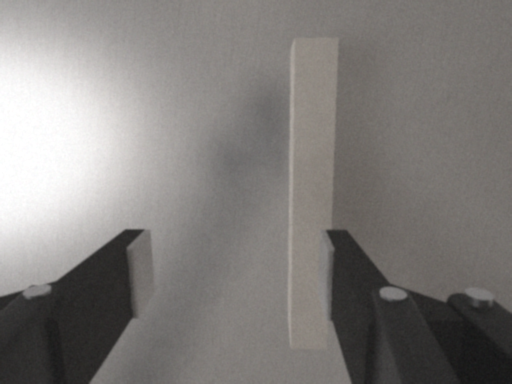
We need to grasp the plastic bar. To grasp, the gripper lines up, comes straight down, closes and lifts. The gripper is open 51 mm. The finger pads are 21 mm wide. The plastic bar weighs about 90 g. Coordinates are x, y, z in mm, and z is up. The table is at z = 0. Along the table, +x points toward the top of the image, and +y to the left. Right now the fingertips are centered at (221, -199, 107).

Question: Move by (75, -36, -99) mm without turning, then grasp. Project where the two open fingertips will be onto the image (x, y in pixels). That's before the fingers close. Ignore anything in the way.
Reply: (268, 51) and (367, 50)

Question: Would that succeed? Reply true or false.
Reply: true
